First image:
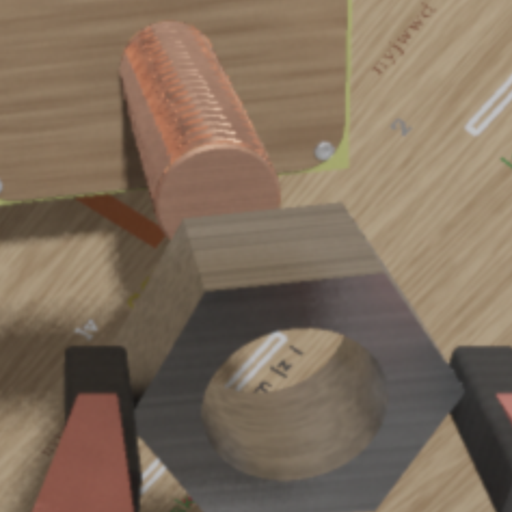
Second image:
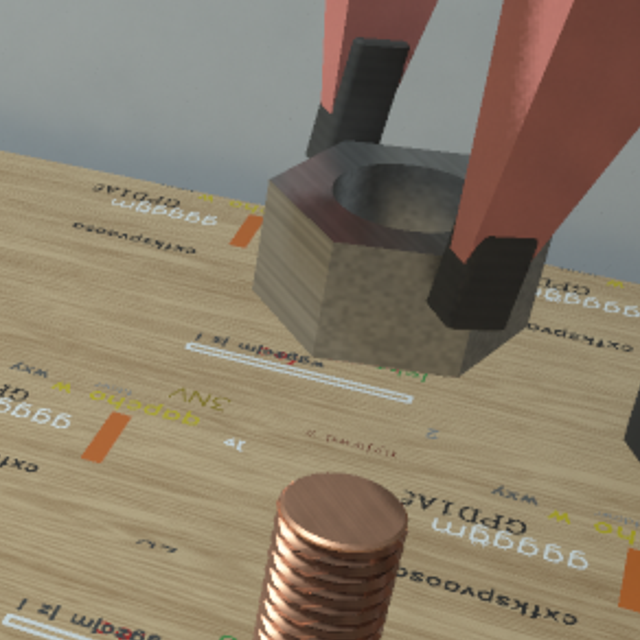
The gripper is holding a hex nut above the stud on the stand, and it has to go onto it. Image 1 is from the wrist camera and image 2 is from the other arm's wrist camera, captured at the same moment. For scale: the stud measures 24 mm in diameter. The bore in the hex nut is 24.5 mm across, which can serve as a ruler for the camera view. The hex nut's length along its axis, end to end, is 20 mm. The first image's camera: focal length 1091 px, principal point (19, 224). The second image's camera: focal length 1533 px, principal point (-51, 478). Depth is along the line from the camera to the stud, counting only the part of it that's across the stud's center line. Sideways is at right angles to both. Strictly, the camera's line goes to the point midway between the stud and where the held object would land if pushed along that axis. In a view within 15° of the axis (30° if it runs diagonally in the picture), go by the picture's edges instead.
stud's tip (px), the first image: (218, 202)
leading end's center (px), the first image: (263, 324)
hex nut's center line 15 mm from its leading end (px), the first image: (285, 383)
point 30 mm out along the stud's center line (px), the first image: (249, 285)
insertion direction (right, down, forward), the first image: [0.00, -0.45, 0.89]
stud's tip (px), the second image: (343, 507)
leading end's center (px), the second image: (387, 309)
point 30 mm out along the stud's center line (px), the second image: (374, 367)
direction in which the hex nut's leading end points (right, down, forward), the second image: [-0.02, 0.81, 0.59]
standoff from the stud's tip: 41.3 mm
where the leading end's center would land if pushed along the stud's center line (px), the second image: (344, 507)
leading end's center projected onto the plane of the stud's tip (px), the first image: (218, 203)
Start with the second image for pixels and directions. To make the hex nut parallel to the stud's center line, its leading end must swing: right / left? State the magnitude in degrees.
0.0°
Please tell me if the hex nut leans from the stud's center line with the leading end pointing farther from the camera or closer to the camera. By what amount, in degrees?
0.1° closer
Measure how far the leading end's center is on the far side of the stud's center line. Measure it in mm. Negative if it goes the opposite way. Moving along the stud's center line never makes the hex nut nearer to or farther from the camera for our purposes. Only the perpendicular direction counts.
0.1
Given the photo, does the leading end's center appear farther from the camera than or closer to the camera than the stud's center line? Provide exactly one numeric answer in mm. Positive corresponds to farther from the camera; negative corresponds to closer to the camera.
0.1
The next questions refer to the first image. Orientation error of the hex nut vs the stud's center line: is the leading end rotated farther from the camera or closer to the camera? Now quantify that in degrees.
0.0°
